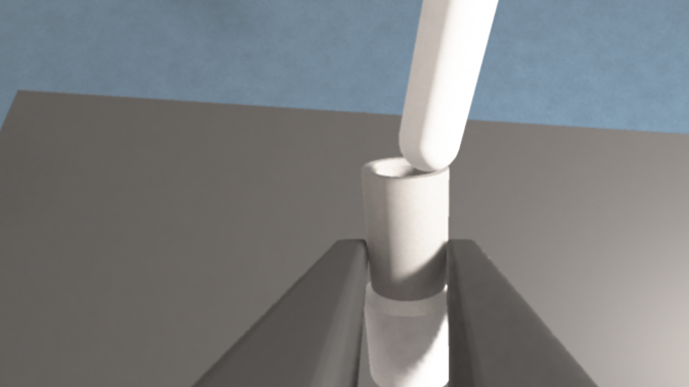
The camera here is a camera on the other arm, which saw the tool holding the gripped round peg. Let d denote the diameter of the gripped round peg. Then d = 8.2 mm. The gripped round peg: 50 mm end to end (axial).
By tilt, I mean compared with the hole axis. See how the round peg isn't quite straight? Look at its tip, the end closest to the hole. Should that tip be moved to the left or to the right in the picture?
Right
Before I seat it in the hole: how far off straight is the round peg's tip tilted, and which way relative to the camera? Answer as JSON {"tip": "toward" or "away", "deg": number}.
{"tip": "away", "deg": 7}
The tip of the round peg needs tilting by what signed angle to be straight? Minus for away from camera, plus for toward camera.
+7°
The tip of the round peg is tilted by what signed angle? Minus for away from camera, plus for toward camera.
-7°
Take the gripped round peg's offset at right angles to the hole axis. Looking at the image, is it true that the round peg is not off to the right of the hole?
No
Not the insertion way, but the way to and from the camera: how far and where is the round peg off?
6.2 mm too close to the camera
